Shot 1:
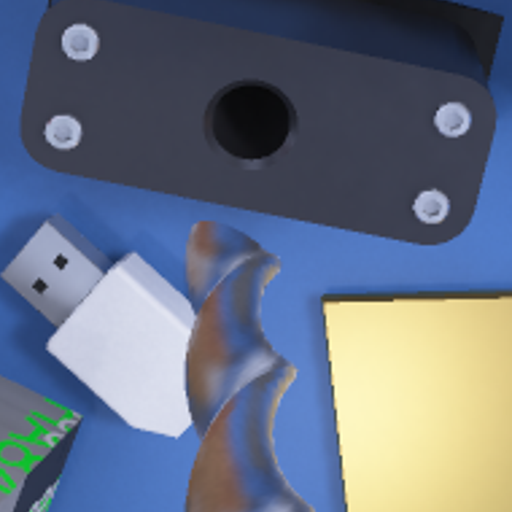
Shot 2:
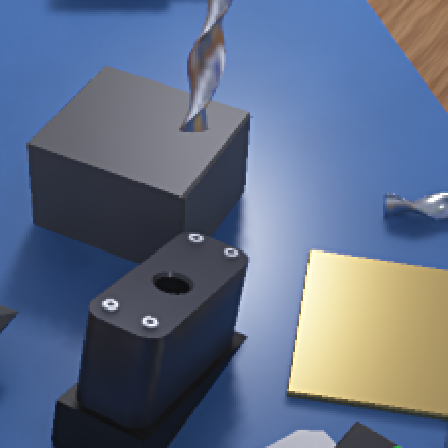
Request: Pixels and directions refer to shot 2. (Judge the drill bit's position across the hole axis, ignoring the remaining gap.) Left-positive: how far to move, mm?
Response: -2 mm
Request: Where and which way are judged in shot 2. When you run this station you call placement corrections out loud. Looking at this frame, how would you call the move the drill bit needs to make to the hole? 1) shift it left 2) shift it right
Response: 2
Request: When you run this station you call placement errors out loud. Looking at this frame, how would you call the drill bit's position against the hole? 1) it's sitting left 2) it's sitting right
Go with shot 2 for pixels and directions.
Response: 1
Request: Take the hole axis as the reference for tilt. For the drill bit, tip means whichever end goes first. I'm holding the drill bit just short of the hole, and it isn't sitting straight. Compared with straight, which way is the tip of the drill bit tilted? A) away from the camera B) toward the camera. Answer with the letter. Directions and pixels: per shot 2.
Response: B
